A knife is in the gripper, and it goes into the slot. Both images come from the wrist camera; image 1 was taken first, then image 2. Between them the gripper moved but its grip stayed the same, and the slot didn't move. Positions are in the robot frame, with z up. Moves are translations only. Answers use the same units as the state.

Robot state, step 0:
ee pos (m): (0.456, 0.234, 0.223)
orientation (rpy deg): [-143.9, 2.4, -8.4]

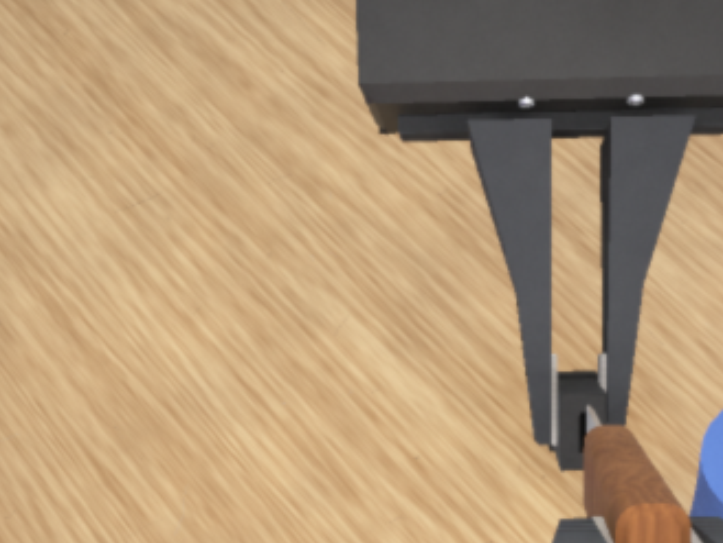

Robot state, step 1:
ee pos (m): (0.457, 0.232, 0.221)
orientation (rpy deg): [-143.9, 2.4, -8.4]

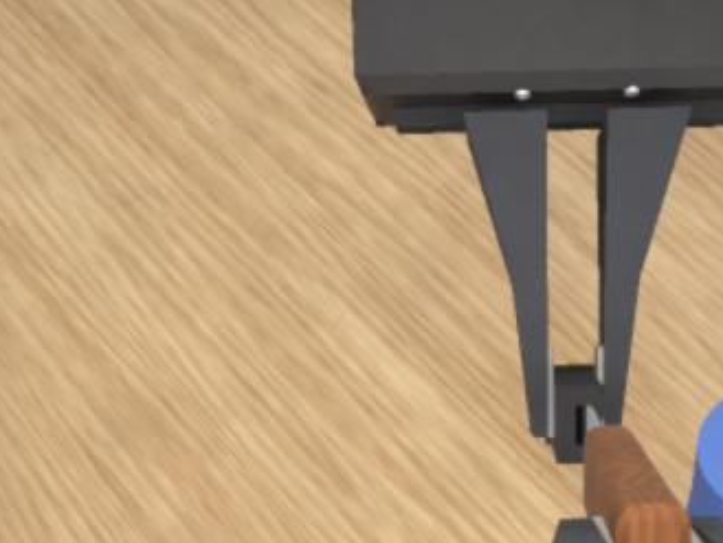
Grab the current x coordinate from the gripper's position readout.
0.457 m
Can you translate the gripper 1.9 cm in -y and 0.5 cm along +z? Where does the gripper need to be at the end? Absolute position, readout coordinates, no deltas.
(0.457, 0.213, 0.226)
